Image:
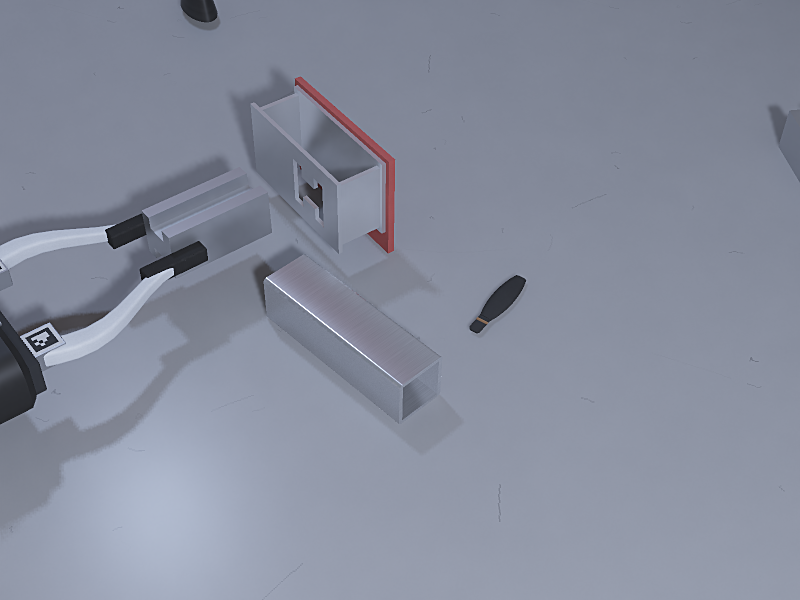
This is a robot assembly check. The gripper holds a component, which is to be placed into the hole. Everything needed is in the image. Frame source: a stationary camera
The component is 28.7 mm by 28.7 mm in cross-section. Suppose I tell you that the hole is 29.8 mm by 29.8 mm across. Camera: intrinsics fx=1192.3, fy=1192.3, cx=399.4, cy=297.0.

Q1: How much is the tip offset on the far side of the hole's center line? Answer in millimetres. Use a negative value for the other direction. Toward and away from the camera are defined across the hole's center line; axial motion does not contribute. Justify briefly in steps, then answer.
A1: Tip at [255, 199], hole at [308, 193]
Gap along the axis ≈ 27.8 mm
Pushed straight in, it lands at [298, 181]
Its miss has a component of 4.6 px away from the camera
Scale that way ≈ 0.7 px/mm
Offset = 4.6 / 0.7 = 6.6 mm
Final answer: 6.6

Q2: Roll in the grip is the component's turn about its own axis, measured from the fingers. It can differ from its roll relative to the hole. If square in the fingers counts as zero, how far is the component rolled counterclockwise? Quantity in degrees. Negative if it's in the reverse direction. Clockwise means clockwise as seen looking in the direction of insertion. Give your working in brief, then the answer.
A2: Across its tip, its midline runs from [253, 179] to [258, 219]
Square in the fingers, that would run from [254, 179] to [257, 219]
So it's rolled about 2° counterclockwise
Final answer: 2

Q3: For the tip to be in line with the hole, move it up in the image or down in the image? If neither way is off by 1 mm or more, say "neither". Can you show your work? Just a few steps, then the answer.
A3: Tip at [255, 199], hole at [308, 193]
Gap along the axis ≈ 27.8 mm
Pushed straight in, it lands at [298, 181]
Its miss has a component of 14.8 px up in the image
Scale that way ≈ 1.79 px/mm
Offset = 14.8 / 1.79 = 8.3 mm
Final answer: down

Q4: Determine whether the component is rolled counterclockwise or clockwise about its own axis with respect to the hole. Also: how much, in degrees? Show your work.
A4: Across its tip, its midline runs from [253, 179] to [258, 219]
Matched to the hole, that would run from [254, 179] to [257, 219]
So it's rolled about 2° counterclockwise
Final answer: 2° counterclockwise
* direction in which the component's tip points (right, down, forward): [0.79, -0.43, 0.44]
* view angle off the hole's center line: 67°
